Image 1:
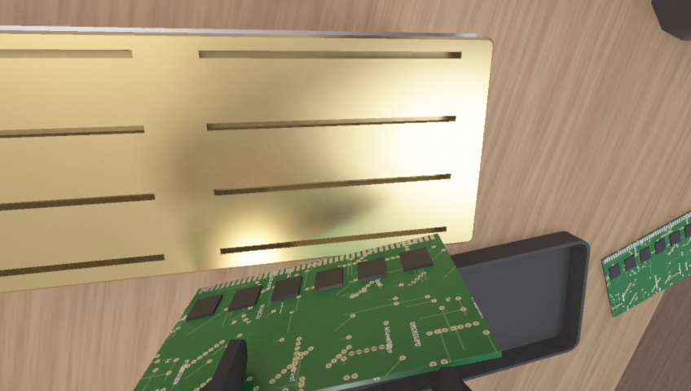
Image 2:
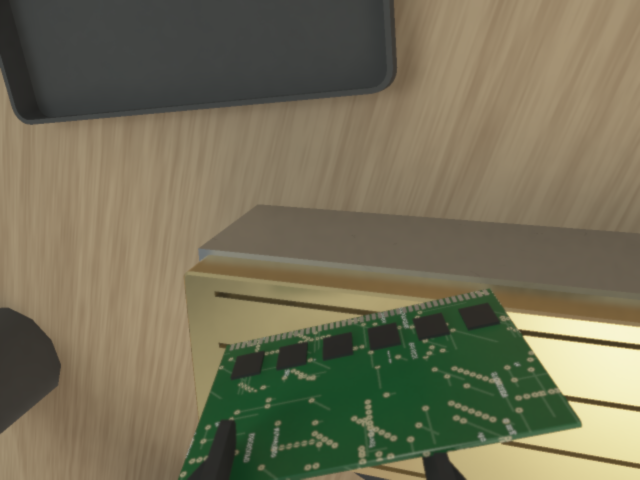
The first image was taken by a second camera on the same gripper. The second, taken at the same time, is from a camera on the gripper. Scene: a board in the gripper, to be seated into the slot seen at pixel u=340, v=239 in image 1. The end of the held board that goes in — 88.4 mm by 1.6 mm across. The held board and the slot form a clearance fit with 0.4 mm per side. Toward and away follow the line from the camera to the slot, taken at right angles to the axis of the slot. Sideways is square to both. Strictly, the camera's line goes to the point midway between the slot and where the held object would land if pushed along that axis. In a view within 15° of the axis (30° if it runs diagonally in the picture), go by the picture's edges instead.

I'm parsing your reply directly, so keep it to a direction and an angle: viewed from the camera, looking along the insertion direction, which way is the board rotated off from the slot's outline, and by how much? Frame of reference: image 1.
counterclockwise 14°

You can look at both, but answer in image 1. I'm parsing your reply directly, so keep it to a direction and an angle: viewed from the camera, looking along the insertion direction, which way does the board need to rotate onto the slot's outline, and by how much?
clockwise 14°

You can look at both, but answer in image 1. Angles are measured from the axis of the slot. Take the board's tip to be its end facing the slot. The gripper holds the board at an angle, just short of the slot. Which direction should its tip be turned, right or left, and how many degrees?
Left, 13 degrees

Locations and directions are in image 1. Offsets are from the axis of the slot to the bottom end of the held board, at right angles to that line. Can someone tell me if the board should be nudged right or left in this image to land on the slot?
It should be nudged right.

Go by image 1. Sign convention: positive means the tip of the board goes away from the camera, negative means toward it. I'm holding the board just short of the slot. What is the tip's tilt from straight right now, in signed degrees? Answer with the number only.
5

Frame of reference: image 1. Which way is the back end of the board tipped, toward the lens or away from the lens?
Toward the lens

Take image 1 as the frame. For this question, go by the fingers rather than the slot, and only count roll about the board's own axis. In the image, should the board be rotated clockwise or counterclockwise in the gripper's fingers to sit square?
clockwise

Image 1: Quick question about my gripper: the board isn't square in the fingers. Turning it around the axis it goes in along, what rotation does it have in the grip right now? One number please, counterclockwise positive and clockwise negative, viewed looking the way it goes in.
14°
